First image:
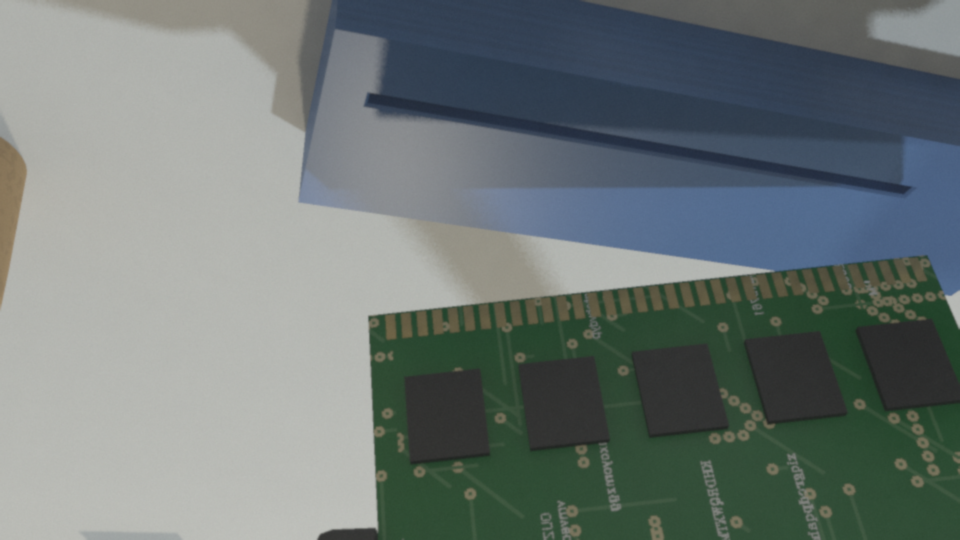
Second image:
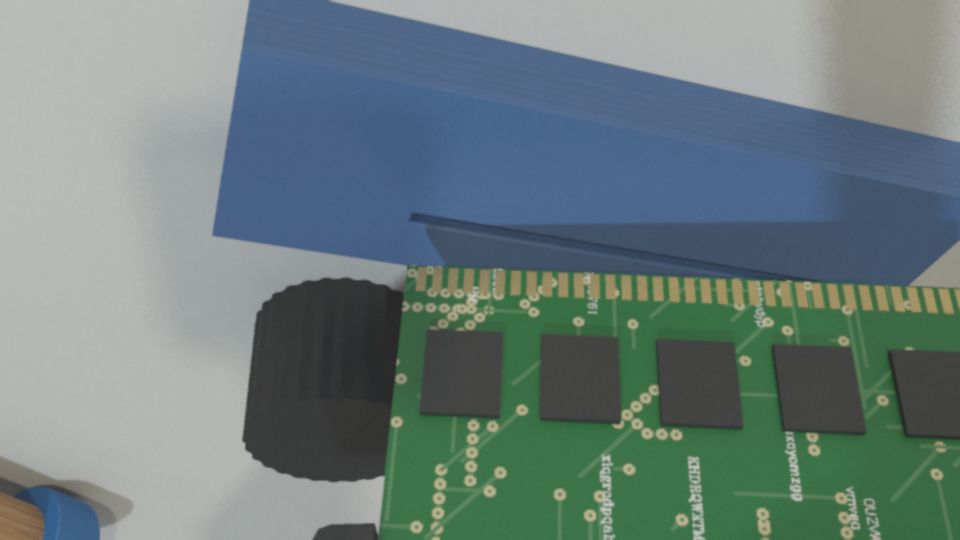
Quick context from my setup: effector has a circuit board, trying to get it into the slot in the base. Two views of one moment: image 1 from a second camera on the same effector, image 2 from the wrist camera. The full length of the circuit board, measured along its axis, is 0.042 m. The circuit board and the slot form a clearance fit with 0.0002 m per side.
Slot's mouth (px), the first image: (658, 149)
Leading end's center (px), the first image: (648, 287)
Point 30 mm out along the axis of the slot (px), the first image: (685, 369)
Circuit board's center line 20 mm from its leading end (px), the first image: (682, 428)
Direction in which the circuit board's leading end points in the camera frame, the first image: [-0.10, -0.83, 0.55]
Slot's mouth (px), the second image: (653, 259)
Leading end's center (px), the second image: (690, 279)
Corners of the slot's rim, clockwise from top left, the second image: (421, 215), (862, 289), (854, 296), (417, 224)
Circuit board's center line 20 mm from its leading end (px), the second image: (702, 423)
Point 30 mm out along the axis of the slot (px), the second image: (690, 445)
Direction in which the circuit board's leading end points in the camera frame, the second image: [0.05, -0.84, 0.54]
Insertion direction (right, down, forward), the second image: [-0.05, -0.80, 0.60]
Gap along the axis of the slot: 13 mm
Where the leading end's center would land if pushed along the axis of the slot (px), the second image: (674, 203)
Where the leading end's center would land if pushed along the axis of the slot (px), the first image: (639, 205)
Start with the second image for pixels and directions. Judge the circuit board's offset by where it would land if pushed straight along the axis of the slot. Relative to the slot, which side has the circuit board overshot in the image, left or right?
Right
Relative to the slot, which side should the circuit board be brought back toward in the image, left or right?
Left
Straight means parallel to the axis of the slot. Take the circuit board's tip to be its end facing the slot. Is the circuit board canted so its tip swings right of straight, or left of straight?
Right
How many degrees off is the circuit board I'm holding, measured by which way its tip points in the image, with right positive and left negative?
6°
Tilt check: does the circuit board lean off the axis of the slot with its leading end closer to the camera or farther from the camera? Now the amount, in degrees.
2° closer
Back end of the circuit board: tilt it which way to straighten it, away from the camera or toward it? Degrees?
Toward the camera, 2°
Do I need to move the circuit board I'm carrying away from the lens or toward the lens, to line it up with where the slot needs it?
I need to move it away from the lens.
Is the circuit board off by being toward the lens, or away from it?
Toward the lens, 12 mm.
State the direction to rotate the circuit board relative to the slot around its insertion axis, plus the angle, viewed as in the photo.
clockwise, 18°
